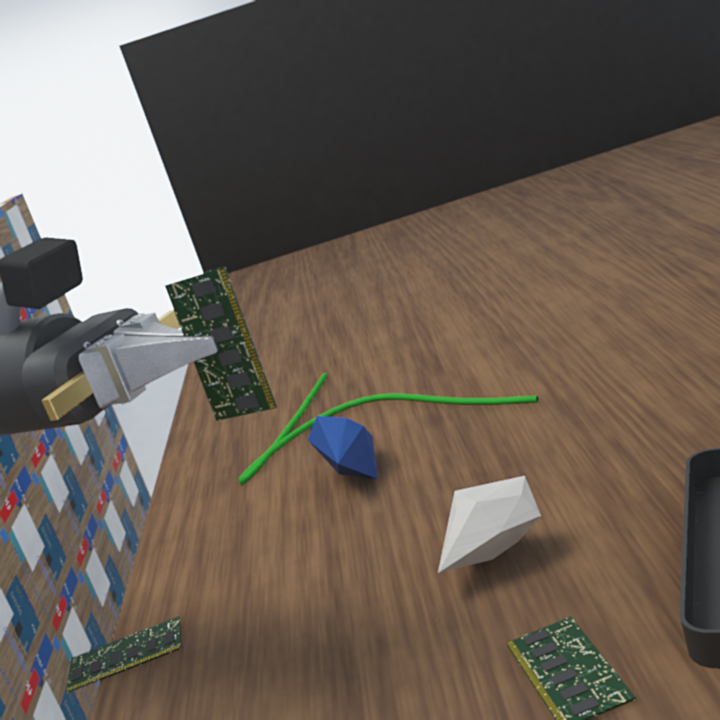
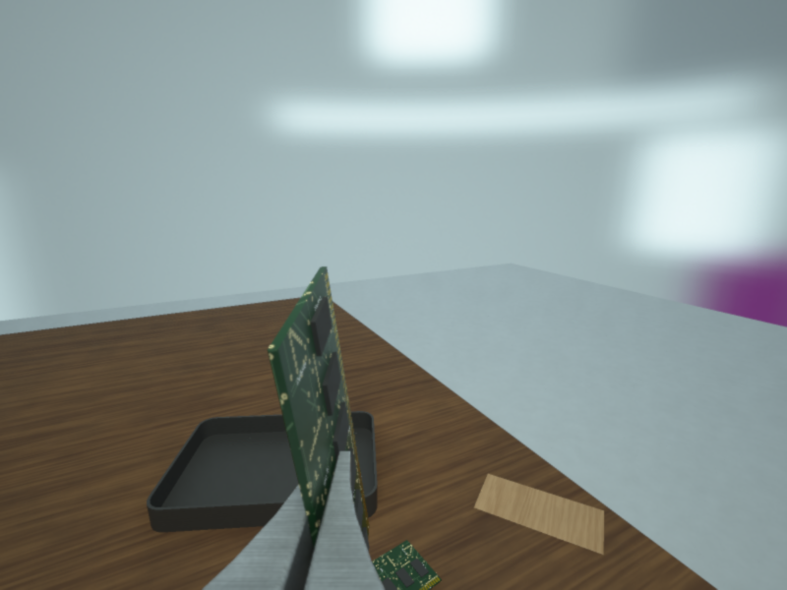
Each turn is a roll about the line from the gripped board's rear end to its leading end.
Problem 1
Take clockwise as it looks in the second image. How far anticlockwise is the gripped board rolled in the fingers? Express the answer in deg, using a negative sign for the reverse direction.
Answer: 5.8
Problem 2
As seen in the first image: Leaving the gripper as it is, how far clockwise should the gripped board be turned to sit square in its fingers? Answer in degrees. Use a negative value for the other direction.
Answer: -5.8
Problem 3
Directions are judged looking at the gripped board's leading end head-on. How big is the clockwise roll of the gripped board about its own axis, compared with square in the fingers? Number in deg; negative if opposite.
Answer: 5.8
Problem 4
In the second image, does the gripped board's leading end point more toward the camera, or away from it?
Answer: away
